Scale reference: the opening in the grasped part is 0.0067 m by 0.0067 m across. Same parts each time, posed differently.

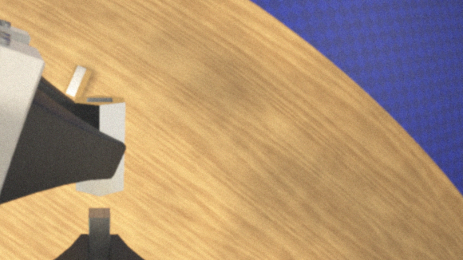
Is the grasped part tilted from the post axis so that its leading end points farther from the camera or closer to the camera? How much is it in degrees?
0°

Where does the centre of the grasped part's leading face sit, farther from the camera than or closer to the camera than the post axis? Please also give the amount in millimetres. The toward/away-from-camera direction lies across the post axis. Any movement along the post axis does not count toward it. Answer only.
0 mm

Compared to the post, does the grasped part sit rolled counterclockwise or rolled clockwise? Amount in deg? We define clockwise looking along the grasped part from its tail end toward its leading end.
0°

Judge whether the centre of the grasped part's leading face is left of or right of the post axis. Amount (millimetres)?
0 mm
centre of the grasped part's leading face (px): (99, 185)

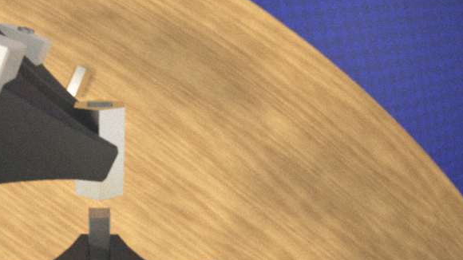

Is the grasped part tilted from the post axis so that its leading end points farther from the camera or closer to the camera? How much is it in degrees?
0°

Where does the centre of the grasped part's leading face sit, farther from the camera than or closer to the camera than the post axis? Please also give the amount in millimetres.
0 mm

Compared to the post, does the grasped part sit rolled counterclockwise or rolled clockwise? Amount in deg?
0°

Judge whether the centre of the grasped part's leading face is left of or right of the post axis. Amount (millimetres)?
0 mm
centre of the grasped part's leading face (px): (99, 190)

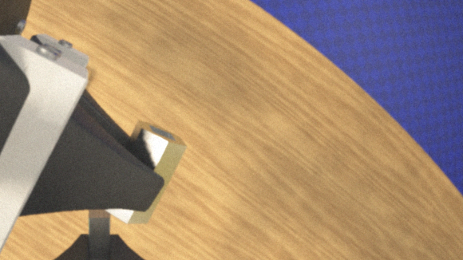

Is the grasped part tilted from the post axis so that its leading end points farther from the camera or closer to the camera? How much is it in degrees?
0°

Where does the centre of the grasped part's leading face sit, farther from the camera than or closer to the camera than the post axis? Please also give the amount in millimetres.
closer, 4 mm

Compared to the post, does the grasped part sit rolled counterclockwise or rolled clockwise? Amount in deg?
counterclockwise, 1°

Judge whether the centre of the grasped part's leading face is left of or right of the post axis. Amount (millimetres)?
right, 7 mm
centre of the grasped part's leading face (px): (124, 210)

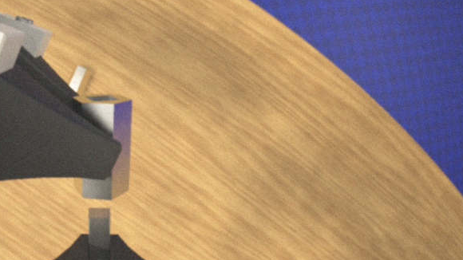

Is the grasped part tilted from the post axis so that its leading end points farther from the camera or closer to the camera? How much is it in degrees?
0°

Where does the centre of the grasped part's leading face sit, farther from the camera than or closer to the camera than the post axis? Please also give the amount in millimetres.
closer, 5 mm

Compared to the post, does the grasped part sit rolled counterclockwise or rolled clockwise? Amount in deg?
counterclockwise, 20°

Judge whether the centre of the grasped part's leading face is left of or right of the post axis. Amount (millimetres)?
0 mm
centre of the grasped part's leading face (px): (100, 189)

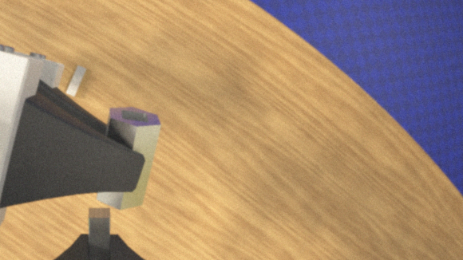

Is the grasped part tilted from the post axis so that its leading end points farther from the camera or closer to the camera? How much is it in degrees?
farther, 7°

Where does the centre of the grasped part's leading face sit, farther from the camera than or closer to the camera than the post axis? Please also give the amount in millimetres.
0 mm

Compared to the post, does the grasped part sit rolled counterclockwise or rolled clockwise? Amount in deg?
0°

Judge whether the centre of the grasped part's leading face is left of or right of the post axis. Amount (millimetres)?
right, 6 mm
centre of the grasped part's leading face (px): (118, 196)

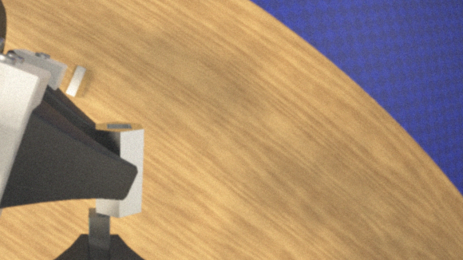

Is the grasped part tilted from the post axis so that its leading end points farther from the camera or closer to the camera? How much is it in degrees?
closer, 3°

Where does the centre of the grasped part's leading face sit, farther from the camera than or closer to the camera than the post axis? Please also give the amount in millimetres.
farther, 2 mm

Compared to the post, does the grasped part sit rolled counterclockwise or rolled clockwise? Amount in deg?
0°

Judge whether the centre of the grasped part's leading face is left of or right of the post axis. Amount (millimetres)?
right, 5 mm
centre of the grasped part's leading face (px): (118, 207)

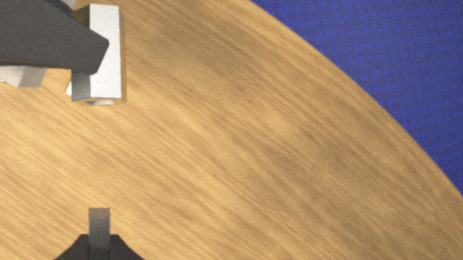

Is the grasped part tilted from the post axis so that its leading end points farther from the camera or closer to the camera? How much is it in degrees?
closer, 20°

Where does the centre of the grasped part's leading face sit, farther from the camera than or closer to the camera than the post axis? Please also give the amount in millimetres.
closer, 2 mm

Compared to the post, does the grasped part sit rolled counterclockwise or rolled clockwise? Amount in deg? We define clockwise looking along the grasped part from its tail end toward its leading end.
clockwise, 16°

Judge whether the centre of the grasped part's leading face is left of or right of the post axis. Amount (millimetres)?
0 mm
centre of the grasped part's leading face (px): (99, 102)

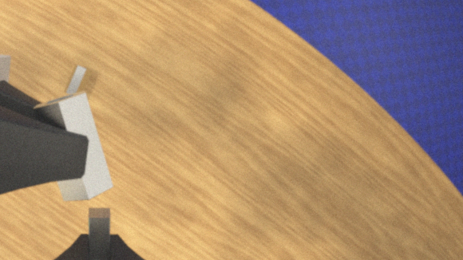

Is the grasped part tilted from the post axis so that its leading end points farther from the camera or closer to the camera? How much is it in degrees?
closer, 4°

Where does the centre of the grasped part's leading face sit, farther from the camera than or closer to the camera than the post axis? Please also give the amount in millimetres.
closer, 8 mm

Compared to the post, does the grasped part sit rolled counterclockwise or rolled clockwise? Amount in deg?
counterclockwise, 4°

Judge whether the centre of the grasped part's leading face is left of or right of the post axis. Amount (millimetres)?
left, 3 mm
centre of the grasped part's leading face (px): (88, 190)
